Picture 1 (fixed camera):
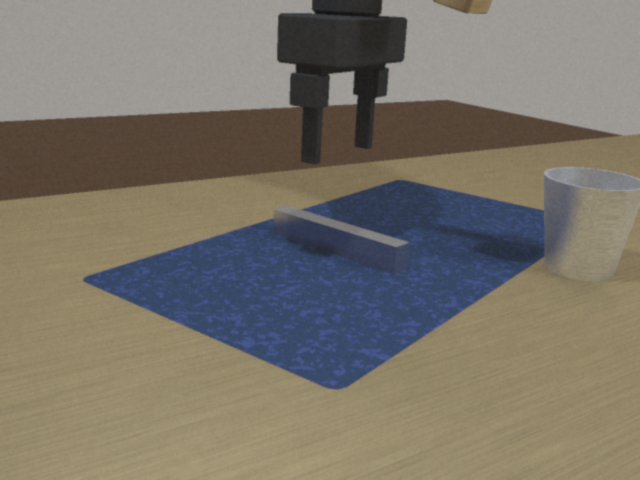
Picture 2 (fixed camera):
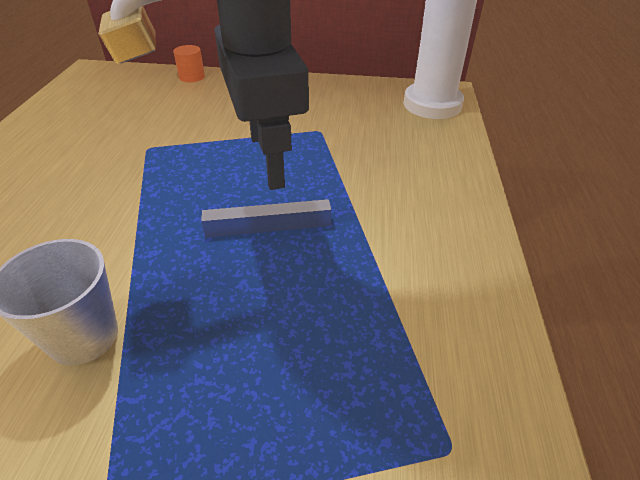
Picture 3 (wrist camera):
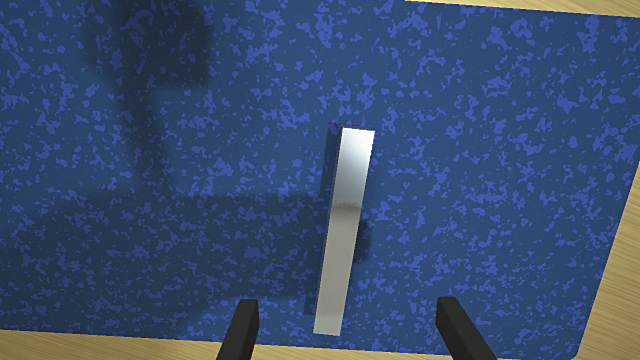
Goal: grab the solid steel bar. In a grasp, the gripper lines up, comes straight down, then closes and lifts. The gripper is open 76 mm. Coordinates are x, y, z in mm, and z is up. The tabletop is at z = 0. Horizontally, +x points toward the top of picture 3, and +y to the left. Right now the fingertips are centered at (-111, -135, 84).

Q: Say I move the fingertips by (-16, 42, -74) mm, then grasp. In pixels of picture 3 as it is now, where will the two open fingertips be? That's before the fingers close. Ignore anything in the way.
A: (218, 260) and (332, 259)

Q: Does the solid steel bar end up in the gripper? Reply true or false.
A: false
